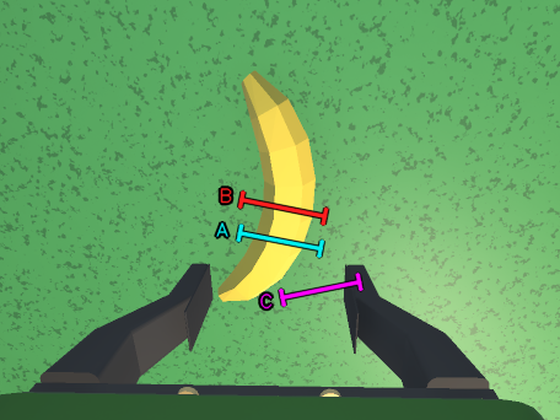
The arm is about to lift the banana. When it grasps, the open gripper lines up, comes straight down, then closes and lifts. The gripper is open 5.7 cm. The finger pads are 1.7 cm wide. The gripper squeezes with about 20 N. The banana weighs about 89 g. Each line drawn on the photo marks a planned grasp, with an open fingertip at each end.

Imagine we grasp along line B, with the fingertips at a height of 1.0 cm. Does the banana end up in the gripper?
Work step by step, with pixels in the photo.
Open fingertips: [241, 199] and [324, 216]
Way in: clear.
The fingers overlap it by 1.9 cm from their tips.
Width at the pads: 3.3 cm
Once gripped, the pads press on it head-on.
Weight: about 89 g
Center of mass: [274, 209], 0.9 cm horizontally from the middle of where it's gripped
The pads can hold that.
Answer: Yes.
